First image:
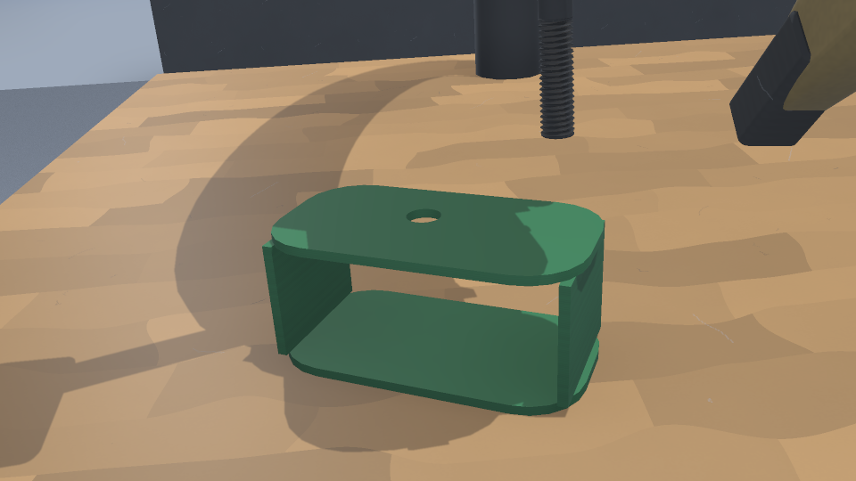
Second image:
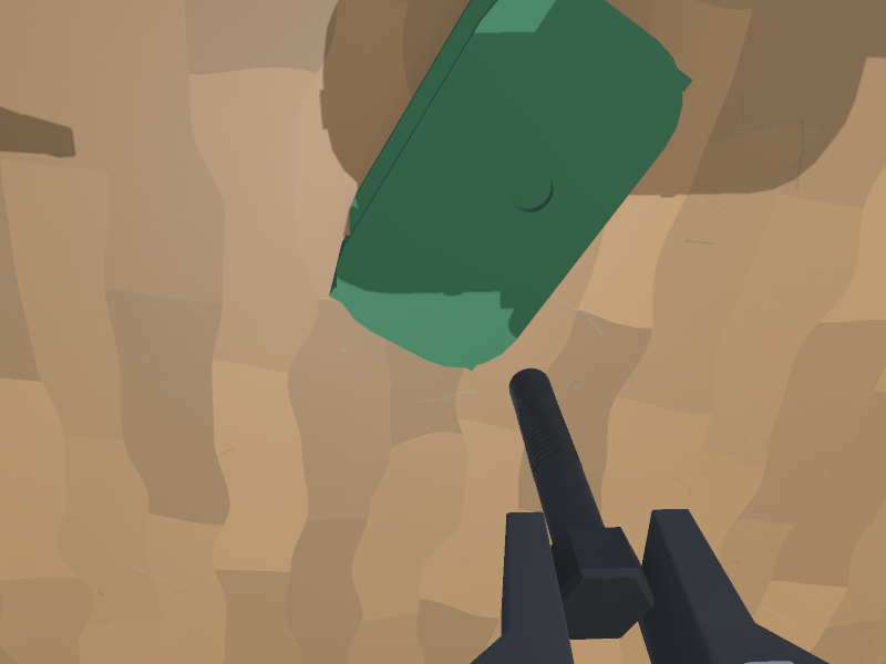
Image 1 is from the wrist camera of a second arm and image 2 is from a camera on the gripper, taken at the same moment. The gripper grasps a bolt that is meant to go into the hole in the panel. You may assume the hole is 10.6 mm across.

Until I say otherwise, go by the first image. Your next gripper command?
Shift the bolt 39.8 mm left and 8.7 mm towards the camera. Then slide it straight in.
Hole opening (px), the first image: [423, 215]
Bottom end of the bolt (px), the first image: [557, 134]
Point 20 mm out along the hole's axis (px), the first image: [419, 151]
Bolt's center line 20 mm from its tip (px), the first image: [556, 66]
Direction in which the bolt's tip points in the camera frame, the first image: [0.08, 0.92, 0.38]
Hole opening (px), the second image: [530, 191]
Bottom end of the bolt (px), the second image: [528, 384]
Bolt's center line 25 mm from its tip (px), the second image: [550, 449]
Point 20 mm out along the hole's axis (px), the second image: [544, 221]
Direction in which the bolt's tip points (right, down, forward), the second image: [-0.07, -0.47, 0.88]
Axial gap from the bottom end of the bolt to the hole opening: 20.8 mm
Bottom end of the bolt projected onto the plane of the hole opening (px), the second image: [517, 341]
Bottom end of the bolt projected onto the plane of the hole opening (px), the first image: [556, 201]
